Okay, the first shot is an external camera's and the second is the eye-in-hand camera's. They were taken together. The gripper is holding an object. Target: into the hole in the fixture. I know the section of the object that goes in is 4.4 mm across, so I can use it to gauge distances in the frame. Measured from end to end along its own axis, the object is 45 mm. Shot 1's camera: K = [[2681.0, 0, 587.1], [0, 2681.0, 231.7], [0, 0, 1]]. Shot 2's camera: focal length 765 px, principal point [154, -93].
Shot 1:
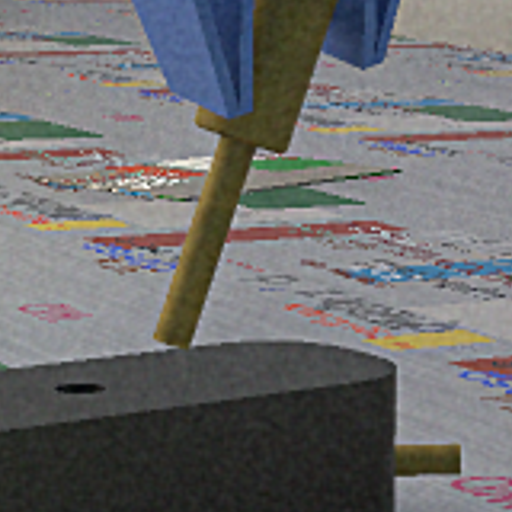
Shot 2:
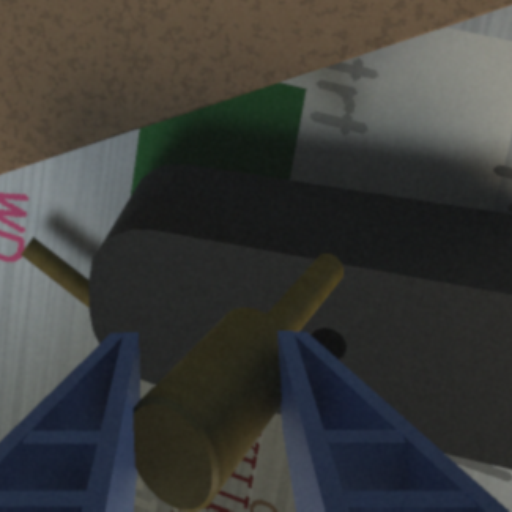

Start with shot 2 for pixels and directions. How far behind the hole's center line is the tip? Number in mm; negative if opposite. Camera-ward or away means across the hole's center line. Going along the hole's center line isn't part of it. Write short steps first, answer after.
Shot 2: tip at [329, 267], hole at [327, 344]
Shot 1: tip at [170, 343], hole at [80, 388]
Let g be the gap along the axis, d the offset away from shot 2's camera, and s the offset to the right in shot 2
s ≈ -1.0 mm
In shot 2 it looks -10.1 mm out along the axis: 0.62 g + 0.78 d = -10.1
In shot 1 it looks 5.0 mm out along the axis: 0.98 g + 0.18 d - 0.1 s = 5.0
Solving: g = 8.6 mm, d = -19.8 mm
So: -19.8
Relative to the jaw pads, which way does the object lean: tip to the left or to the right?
Right
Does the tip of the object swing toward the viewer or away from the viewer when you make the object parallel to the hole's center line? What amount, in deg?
Toward, 6°
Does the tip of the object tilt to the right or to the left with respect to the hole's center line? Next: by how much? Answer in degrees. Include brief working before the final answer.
Tip at [329, 267]
30 mm back along its center line: [238, 374]
If it were straight, that would be at [311, 427]
The difference has a component of 80.1 px to the left
At about 8.92 px/mm, that's 80.1 / 8.92 = 9.0 mm
Its tail end leans asin(9.0 / 30) = 17° that way, so its tip points to the right
So: Right, 17°
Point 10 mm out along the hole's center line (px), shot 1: [80, 306]
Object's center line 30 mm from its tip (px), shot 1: [254, 95]
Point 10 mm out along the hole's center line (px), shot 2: [323, 390]
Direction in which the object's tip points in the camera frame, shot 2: [0.55, -0.03, 0.83]
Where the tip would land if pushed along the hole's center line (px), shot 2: [333, 235]
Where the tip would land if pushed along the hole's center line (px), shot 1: [170, 418]
